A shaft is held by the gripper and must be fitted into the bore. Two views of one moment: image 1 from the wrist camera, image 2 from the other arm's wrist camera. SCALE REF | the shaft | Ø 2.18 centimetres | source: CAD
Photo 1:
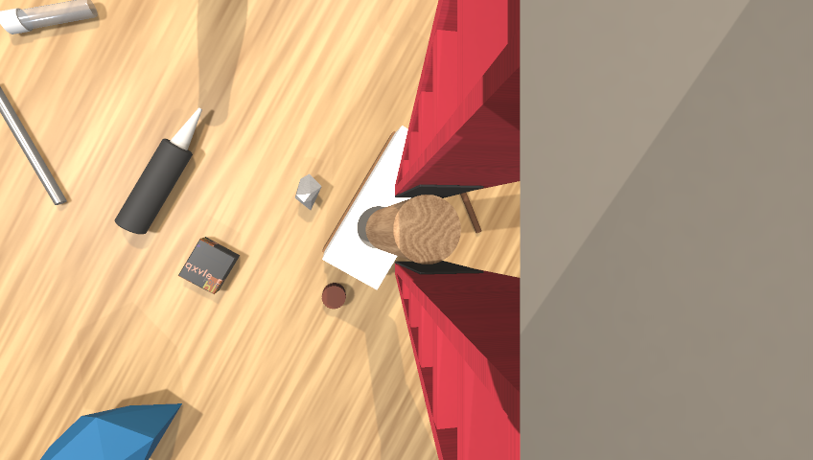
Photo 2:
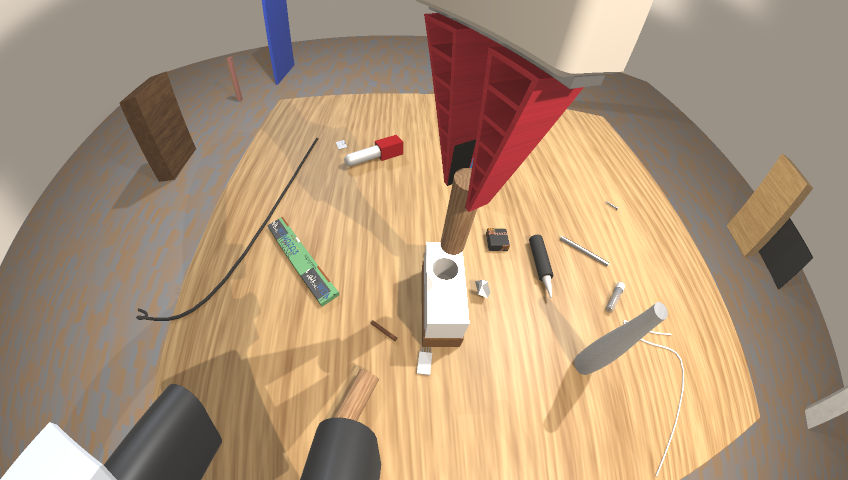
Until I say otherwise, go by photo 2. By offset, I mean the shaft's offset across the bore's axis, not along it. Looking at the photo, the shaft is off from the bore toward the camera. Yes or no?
Yes
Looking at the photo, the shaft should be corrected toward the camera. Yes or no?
No
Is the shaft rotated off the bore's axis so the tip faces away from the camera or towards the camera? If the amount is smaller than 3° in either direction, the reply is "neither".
away
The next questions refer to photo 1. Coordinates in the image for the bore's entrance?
(378, 227)
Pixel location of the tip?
(387, 229)
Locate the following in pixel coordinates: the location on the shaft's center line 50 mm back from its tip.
(406, 229)
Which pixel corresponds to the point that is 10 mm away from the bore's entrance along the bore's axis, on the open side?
(380, 229)
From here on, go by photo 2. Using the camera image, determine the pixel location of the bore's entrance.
(445, 268)
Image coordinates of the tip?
(452, 244)
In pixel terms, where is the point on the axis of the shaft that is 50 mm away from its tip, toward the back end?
(462, 209)
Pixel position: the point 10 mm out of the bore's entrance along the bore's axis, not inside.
(446, 263)
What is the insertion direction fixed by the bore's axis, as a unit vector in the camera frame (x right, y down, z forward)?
[-0.06, 0.61, 0.79]
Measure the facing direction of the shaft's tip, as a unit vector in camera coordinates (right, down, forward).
[-0.06, 0.53, 0.85]
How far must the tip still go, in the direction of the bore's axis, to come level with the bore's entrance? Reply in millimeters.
43.8 mm
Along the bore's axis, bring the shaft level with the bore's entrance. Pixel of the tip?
(446, 270)
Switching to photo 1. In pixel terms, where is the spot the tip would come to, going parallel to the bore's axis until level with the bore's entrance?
(379, 223)
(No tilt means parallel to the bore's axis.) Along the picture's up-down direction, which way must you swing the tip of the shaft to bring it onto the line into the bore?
Upward
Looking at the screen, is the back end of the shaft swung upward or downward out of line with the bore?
upward
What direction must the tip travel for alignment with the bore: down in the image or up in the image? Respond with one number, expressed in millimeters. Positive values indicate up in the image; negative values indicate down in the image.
-2.7
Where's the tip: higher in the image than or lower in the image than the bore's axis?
higher
